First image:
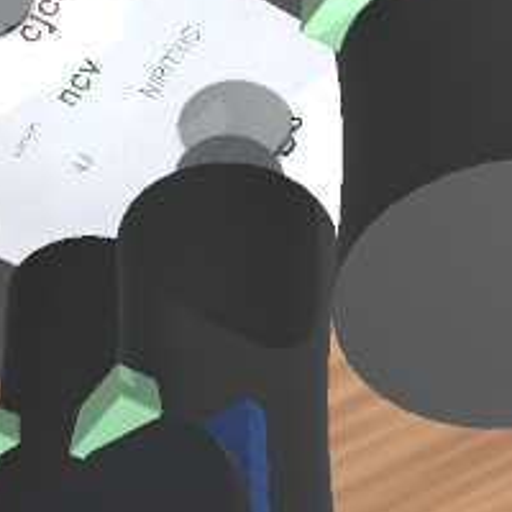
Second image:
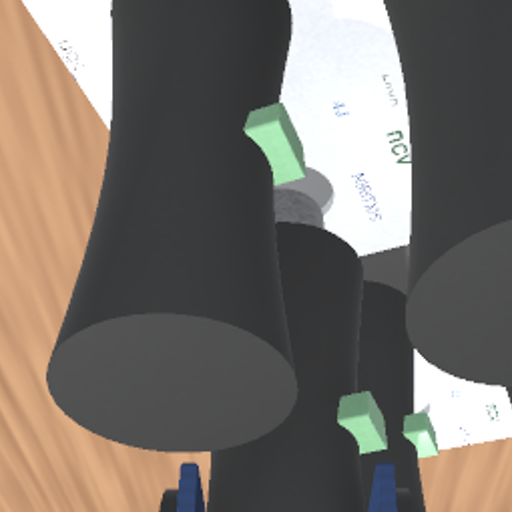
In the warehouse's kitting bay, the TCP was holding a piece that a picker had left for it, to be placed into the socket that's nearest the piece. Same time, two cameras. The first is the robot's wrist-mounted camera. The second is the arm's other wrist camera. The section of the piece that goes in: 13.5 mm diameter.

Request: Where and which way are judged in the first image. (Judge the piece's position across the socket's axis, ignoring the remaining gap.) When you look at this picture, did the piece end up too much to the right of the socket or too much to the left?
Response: left

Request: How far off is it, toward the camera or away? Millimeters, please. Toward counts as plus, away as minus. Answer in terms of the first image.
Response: -2.5 mm
